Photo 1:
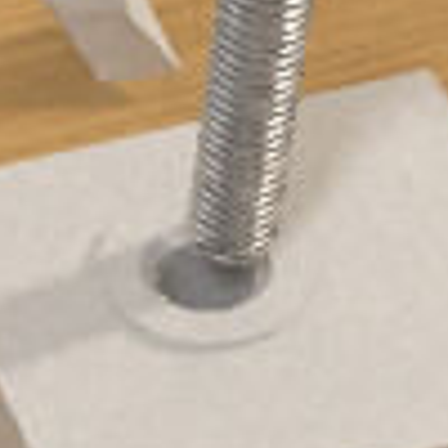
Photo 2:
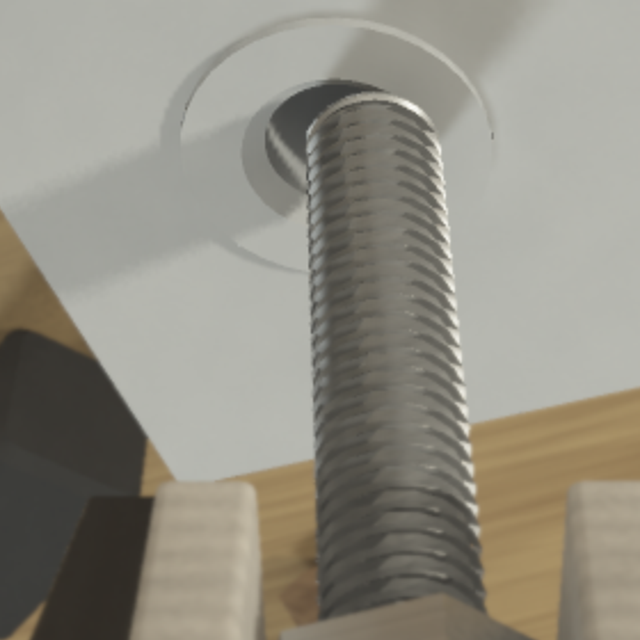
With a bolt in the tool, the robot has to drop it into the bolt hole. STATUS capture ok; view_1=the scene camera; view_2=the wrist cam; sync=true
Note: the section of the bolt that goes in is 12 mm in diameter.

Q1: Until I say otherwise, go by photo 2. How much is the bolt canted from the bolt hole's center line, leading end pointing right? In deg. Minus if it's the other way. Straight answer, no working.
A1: -3
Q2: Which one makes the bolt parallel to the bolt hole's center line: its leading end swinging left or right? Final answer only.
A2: right
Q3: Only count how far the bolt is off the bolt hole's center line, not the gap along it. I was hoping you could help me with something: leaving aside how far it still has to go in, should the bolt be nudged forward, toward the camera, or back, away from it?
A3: back
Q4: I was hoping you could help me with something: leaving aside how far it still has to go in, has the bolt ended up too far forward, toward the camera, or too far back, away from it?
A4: forward
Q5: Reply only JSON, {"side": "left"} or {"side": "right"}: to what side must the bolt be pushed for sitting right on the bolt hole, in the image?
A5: {"side": "left"}
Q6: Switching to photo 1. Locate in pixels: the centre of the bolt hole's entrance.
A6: (206, 265)
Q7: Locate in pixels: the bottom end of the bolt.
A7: (230, 233)
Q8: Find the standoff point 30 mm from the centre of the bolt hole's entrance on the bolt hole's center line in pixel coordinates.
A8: (217, 89)
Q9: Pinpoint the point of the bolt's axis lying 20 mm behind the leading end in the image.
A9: (247, 117)
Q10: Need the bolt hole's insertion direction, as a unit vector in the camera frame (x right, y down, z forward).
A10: [-0.01, 0.73, 0.68]
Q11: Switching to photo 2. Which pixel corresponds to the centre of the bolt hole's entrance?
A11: (336, 158)
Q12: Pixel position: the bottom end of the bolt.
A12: (372, 144)
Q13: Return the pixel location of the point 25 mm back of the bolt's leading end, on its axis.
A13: (385, 348)
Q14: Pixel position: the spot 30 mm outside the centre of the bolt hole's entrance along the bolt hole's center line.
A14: (326, 402)
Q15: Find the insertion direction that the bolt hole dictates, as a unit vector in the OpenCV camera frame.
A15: [0.00, -0.78, 0.63]
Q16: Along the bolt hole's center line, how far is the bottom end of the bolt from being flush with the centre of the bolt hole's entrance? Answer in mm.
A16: 2 mm
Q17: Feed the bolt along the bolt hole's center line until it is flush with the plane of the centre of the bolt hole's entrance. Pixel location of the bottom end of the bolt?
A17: (373, 127)
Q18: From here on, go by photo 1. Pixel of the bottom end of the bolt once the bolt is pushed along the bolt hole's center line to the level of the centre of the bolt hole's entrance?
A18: (230, 247)
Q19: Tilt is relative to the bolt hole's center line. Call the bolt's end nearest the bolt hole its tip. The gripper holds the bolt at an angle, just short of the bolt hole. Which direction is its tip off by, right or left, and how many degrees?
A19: Left, 3 degrees
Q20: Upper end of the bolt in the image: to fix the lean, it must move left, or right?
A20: left
